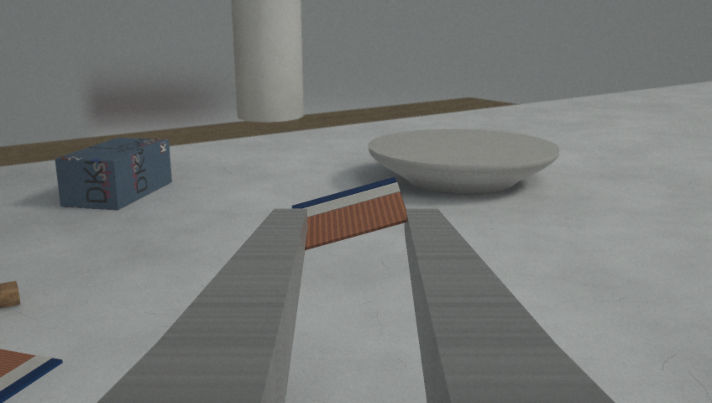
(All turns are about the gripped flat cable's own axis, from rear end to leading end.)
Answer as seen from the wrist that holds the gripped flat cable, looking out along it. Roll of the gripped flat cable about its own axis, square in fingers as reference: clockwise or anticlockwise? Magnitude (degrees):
Anticlockwise, 15°
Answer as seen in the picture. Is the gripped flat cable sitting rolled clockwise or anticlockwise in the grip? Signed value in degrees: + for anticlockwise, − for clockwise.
15
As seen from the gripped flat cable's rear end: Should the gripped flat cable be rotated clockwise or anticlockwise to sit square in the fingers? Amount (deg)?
Clockwise, 15°
